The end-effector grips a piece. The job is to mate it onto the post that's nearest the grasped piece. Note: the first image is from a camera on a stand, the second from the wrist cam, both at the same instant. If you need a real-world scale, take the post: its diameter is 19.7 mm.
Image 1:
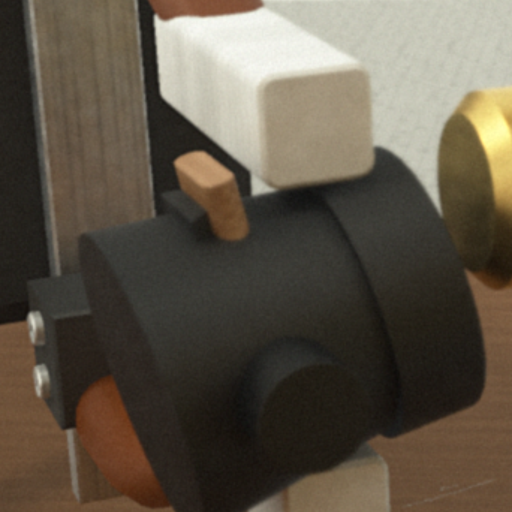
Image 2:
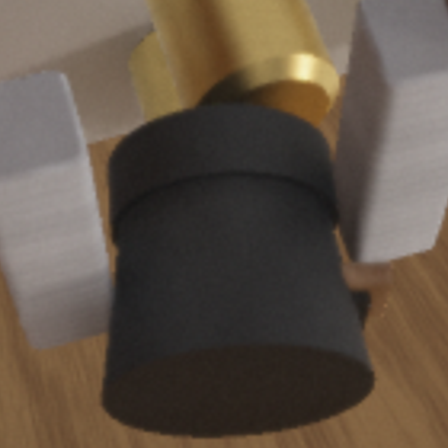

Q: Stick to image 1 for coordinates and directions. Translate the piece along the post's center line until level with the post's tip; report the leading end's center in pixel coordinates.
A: [465, 270]

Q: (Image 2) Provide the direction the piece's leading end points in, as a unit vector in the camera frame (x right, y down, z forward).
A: [-0.07, -0.91, 0.40]

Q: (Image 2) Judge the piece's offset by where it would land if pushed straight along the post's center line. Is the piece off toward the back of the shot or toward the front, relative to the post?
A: Toward the front

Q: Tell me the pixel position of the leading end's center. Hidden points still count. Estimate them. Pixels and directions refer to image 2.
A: [219, 163]

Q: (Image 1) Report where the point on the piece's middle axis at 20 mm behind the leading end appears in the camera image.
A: [237, 348]

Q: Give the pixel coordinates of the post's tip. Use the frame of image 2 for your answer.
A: [270, 119]

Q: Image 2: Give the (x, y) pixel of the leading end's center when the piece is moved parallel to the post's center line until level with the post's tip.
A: [208, 134]

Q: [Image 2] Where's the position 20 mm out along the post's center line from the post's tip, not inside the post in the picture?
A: [322, 253]

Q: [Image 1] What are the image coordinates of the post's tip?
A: [465, 193]

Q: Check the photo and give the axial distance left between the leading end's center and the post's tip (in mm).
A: 5 mm

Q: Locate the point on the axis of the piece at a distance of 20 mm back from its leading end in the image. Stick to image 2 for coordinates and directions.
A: [231, 312]

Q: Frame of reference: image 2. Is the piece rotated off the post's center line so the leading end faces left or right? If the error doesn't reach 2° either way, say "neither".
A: right

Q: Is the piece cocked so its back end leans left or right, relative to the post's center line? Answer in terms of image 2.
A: left

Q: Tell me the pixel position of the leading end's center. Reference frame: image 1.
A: [422, 276]

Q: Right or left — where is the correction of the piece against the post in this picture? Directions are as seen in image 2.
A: Right

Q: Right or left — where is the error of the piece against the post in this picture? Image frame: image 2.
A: Left
